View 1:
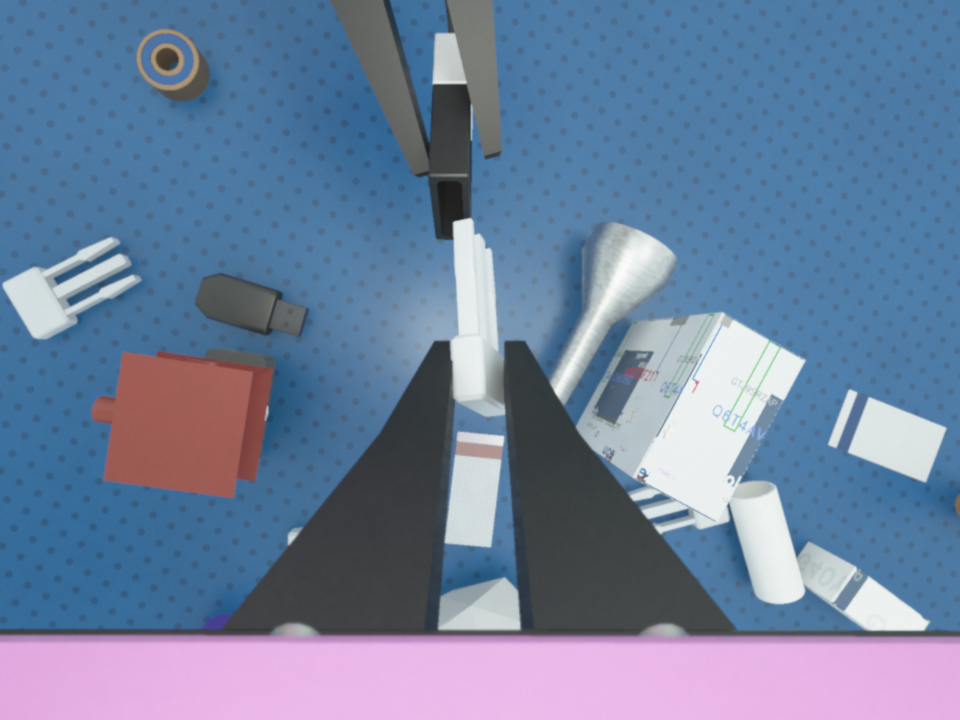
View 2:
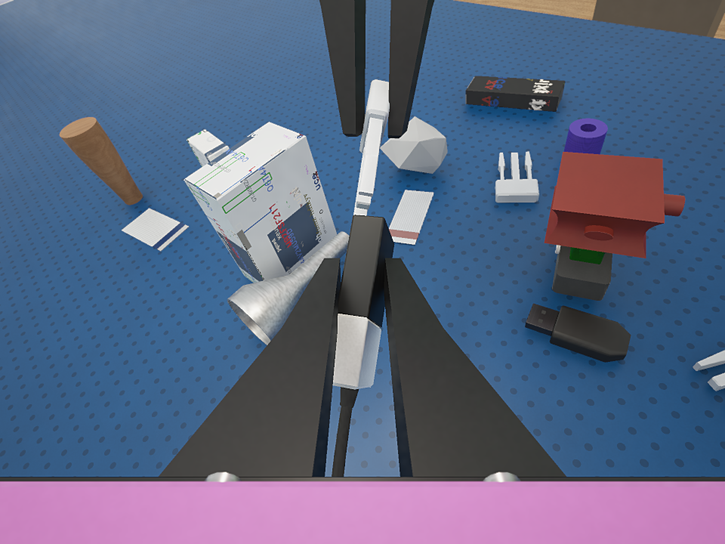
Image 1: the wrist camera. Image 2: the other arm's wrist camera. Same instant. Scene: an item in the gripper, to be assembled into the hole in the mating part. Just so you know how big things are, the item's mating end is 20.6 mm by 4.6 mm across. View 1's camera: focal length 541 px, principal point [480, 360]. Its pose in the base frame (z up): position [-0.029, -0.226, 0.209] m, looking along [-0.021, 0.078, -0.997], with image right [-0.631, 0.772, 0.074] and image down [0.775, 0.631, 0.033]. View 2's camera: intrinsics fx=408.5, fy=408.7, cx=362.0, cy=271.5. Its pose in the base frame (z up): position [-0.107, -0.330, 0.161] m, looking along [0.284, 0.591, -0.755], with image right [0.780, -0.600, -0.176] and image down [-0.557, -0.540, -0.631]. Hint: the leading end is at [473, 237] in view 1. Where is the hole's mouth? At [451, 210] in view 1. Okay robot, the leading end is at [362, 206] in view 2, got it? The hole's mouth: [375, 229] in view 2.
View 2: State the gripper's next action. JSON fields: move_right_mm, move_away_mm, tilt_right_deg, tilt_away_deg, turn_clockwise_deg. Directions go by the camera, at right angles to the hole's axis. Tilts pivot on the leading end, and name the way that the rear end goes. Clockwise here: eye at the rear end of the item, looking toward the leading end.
{"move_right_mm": 5.5, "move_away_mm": -1.9, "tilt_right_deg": 2, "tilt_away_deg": -8, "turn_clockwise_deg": 17}
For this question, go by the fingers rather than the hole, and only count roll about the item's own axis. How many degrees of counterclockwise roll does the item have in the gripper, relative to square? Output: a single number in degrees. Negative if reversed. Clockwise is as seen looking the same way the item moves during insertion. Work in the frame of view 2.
17
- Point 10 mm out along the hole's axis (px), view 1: [450, 243]
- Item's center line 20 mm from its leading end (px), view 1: [478, 311]
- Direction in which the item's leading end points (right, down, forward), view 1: [-0.06, -0.96, 0.27]
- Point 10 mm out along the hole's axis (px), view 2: [380, 201]
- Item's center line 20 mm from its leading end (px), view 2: [369, 157]
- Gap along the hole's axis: 8 mm
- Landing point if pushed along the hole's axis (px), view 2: [358, 228]
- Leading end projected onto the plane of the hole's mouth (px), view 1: [473, 212]
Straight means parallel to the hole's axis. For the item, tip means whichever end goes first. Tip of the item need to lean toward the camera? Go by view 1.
No
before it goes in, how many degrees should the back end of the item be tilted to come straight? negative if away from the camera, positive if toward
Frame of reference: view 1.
+7°
